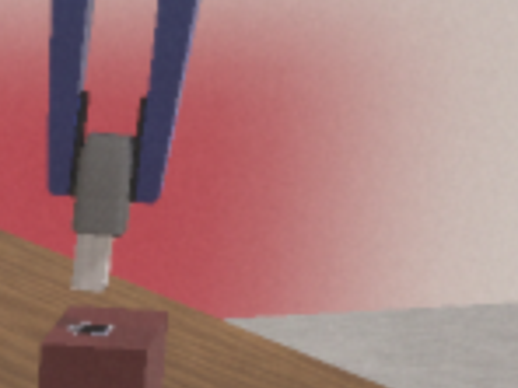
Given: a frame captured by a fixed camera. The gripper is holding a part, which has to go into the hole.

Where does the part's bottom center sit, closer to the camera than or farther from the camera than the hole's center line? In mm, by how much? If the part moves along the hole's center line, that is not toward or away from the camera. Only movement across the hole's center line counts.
Can't tell exactly from this view: probably between 8 mm closer and 12 mm farther. I'd look again from closer, or from another side.
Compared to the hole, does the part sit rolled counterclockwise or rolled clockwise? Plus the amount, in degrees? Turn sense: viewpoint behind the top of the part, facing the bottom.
Hard to tell from this view: probably between 7 degrees clockwise and 30 degrees counterclockwise. I'd look again from closer, or from another side.
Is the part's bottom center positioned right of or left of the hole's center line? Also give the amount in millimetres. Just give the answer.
Left, 1 mm
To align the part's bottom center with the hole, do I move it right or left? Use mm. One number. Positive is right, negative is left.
1
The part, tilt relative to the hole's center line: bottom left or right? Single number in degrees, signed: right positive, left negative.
-3
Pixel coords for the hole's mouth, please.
(93, 329)
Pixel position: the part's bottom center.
(92, 288)
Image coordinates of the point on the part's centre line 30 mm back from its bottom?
(106, 174)
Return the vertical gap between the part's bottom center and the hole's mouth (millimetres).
10 mm
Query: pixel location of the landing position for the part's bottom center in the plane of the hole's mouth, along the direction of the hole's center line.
(90, 324)
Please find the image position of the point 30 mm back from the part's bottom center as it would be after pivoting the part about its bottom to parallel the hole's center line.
(100, 174)
